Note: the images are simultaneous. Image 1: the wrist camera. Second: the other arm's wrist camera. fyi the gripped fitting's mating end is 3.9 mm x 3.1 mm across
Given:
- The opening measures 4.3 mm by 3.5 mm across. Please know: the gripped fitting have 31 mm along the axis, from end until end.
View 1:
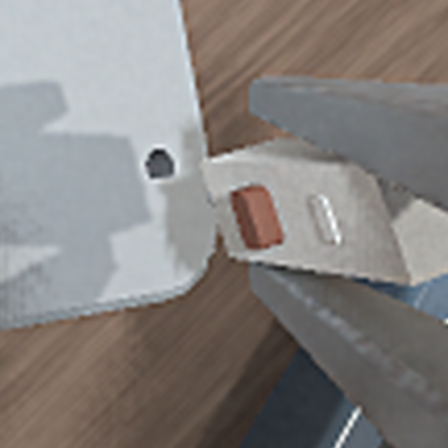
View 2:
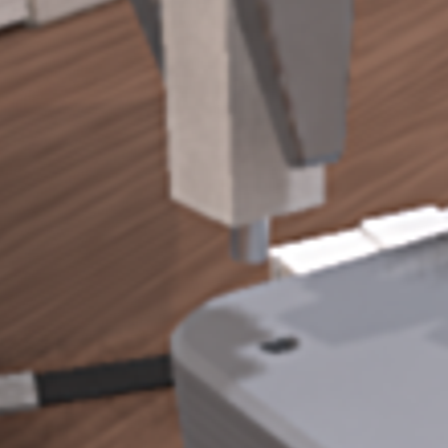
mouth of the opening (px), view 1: (160, 166)
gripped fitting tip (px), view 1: (220, 194)
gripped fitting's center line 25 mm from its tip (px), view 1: (388, 204)
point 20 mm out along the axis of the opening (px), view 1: (279, 170)
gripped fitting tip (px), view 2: (249, 256)
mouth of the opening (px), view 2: (279, 344)
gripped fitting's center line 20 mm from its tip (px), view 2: (243, 65)
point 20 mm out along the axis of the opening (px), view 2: (260, 161)
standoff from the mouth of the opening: 9.0 mm
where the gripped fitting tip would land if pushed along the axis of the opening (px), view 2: (258, 336)
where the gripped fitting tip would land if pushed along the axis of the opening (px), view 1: (170, 190)

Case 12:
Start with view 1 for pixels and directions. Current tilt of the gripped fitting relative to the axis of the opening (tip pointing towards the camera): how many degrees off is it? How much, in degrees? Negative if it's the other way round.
-4

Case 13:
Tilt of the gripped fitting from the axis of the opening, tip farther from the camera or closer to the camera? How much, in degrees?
farther, 4°

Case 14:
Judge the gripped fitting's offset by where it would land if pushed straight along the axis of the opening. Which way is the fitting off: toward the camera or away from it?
Away from the camera, 1.2 mm.

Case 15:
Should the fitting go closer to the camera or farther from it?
Closer

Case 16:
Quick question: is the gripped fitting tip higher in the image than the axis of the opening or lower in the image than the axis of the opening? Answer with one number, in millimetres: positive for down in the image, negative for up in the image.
2.9

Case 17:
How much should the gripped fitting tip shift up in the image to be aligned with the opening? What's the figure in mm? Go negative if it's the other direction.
2.9

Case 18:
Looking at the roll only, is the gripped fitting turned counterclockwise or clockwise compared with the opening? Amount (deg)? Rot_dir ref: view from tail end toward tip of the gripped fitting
Can't tell exactly from this view: probably between 1° clockwise and 30° counterclockwise. A closer look or another angle would help.
